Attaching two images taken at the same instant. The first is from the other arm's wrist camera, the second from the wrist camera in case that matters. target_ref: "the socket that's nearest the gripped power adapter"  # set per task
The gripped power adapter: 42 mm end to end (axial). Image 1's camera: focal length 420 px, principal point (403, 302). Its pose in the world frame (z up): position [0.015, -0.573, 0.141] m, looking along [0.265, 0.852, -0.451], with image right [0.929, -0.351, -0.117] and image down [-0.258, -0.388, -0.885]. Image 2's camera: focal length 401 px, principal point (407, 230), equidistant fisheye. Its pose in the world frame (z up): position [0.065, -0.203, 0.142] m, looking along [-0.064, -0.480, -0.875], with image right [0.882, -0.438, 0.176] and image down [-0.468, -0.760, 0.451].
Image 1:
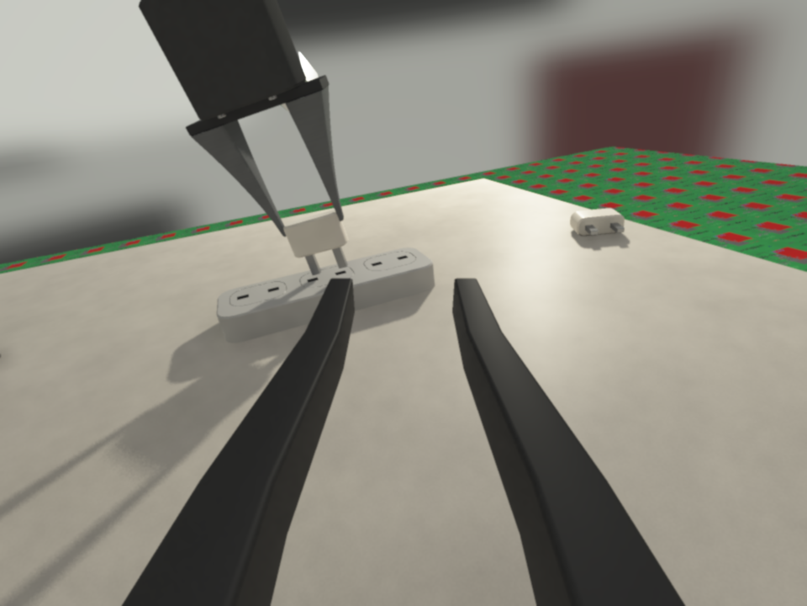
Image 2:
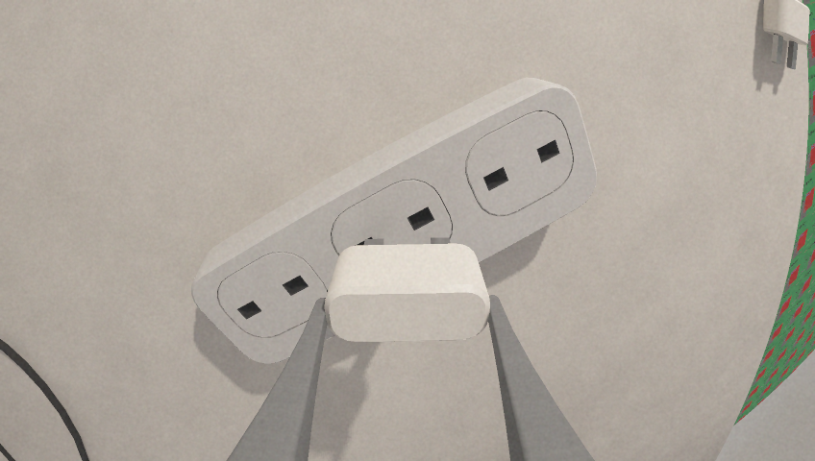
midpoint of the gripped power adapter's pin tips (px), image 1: (330, 270)
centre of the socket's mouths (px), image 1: (326, 276)
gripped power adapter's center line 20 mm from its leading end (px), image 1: (320, 246)
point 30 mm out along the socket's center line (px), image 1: (318, 239)
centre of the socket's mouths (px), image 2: (392, 233)
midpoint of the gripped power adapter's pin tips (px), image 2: (407, 243)
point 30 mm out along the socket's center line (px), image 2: (408, 282)
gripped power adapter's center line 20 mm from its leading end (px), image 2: (407, 273)
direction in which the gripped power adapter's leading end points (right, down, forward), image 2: [0.00, -0.42, 0.91]
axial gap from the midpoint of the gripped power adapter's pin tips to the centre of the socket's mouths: 5.1 mm
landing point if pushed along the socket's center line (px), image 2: (404, 236)
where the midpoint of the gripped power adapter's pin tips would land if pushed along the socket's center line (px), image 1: (331, 276)
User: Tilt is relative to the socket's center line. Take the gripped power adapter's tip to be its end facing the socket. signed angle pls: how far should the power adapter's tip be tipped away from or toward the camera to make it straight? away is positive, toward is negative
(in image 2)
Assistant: -5°
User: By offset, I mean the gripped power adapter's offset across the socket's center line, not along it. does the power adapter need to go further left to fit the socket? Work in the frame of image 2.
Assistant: yes
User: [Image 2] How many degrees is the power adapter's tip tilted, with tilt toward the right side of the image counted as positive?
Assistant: 9°
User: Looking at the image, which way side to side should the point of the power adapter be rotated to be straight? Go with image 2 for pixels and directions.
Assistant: Left
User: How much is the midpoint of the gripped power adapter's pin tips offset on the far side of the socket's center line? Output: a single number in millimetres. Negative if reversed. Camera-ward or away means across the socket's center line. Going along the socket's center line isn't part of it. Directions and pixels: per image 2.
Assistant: 2.4
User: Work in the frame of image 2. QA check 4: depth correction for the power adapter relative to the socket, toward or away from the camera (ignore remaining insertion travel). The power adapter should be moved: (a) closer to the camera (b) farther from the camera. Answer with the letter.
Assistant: a
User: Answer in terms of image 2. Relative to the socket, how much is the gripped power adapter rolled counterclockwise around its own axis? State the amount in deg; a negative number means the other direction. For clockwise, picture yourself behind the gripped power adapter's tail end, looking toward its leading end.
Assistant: -26
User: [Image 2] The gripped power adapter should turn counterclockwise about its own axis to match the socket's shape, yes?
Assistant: yes
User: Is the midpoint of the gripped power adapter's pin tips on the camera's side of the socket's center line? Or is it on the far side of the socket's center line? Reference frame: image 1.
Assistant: camera's side
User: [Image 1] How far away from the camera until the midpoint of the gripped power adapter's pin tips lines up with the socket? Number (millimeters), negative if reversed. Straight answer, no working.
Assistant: 2.6
